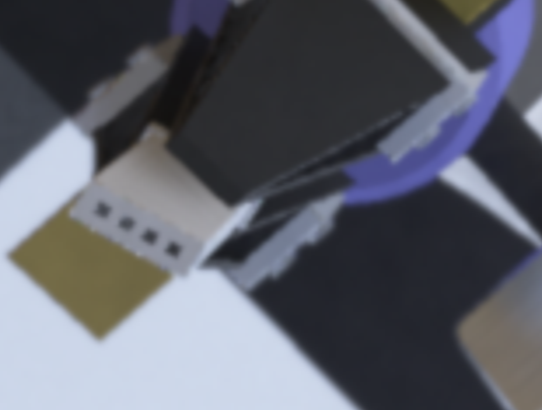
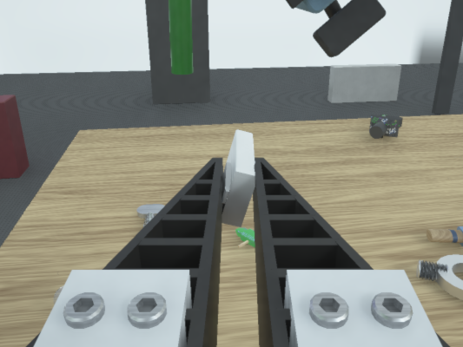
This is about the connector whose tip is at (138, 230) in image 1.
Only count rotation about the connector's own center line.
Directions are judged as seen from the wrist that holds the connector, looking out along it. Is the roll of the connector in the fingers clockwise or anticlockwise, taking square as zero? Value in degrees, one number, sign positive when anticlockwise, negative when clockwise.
-15.4
